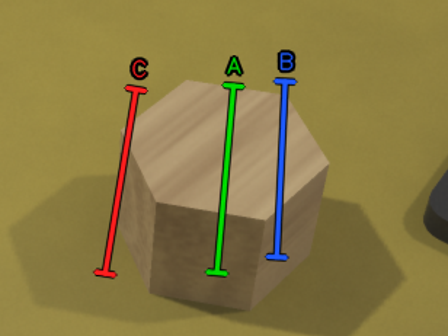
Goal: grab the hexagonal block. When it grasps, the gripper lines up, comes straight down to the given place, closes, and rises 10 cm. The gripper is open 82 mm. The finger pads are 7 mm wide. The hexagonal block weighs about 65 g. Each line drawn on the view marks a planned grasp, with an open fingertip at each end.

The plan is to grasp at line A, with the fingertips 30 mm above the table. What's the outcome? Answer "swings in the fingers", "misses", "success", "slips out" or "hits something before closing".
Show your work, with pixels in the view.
Open fingertips: (216, 272) and (233, 85)
Way in: clear.
The fingers overlap it by 11 mm from their tips.
Width at the pads: 54 mm
Once gripped, the pads press on it about 5° from head-on.
Weight: about 65 g
Center of mass: (217, 193), 2 mm horizontally from the middle of where it's gripped
The pads can hold that.
Answer: success
